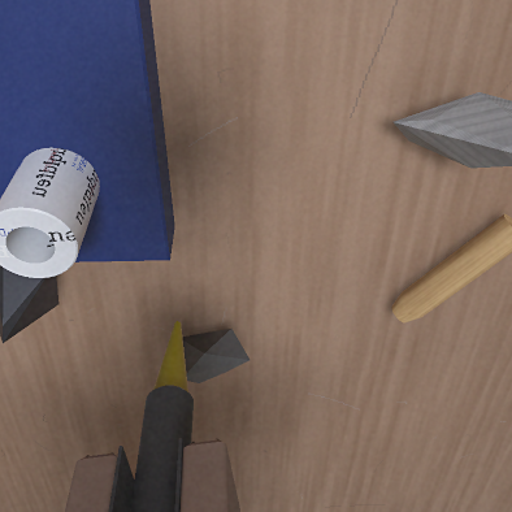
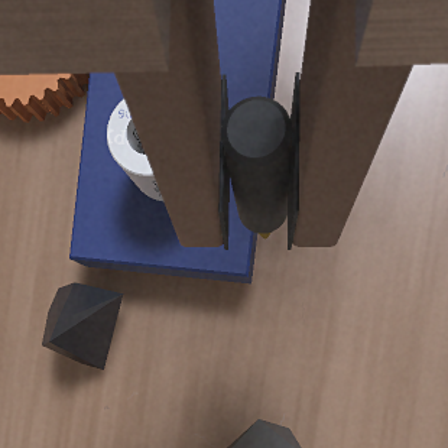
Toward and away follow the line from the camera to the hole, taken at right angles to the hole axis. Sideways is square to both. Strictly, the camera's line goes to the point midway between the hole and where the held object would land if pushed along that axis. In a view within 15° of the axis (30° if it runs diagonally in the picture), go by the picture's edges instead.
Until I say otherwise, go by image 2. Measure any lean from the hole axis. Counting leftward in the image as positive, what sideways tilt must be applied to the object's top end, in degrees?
2°

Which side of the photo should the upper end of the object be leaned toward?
The left.

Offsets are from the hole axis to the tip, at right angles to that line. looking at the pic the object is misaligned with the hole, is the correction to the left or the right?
to the left

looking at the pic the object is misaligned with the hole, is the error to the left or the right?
to the right

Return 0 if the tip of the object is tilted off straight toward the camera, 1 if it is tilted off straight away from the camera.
0

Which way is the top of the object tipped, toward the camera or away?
away

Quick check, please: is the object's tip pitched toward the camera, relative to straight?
Yes

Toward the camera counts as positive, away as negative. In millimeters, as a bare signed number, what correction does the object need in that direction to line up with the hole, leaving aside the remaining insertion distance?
-37

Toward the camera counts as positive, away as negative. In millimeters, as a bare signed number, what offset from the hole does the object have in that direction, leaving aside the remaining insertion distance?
37

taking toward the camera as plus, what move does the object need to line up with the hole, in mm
-37 mm
